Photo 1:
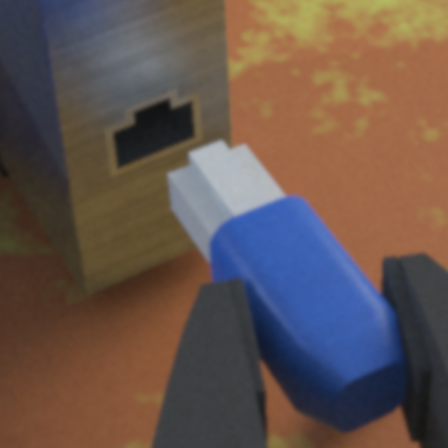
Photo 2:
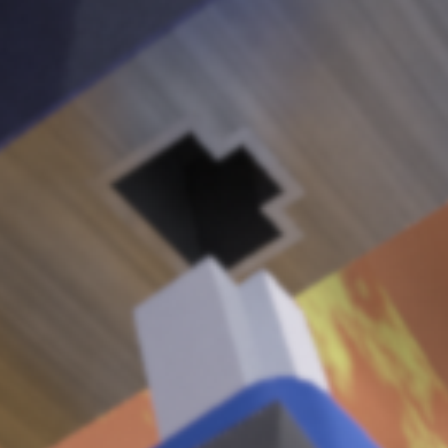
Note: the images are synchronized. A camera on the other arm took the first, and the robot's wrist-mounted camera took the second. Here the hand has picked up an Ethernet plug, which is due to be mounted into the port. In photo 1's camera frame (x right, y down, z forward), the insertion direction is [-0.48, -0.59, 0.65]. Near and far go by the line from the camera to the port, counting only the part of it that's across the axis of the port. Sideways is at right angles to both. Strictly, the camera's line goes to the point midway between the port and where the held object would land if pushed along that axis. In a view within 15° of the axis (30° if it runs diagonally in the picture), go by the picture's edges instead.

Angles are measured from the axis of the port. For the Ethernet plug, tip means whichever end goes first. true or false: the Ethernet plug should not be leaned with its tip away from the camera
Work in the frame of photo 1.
true
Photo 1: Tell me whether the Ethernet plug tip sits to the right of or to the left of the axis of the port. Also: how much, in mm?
2 mm right
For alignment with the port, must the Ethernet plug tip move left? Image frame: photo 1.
Yes
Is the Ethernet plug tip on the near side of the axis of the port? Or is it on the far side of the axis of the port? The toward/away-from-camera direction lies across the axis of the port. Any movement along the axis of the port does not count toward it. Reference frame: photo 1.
Far side
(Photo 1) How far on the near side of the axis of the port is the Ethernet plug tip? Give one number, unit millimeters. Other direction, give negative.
-3
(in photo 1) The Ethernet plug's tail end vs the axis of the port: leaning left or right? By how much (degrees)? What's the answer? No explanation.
1 degree left
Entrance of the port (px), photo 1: (154, 134)
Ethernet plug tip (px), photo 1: (207, 175)
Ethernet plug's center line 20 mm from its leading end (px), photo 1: (276, 269)
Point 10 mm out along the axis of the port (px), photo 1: (188, 179)
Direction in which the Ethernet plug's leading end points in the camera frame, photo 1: [-0.44, -0.56, 0.70]
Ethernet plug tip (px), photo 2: (219, 330)
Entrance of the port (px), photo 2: (199, 210)
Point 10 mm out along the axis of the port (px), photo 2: (218, 298)
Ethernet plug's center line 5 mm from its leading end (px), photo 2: (231, 375)
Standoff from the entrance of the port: 9 mm
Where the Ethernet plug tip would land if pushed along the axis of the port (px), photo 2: (202, 253)
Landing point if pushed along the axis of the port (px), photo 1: (177, 136)
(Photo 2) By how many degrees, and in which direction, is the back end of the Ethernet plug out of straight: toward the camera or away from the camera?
3°, toward the camera
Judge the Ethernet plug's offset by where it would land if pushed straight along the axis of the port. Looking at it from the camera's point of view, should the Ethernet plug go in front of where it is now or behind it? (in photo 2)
front
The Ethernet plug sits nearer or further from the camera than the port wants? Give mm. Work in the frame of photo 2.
Further, 4 mm.
